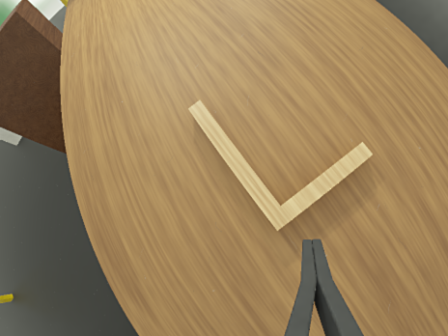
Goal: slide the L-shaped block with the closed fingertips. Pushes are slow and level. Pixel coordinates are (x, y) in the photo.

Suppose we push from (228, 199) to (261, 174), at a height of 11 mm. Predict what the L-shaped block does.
It slides along with almost no turn.
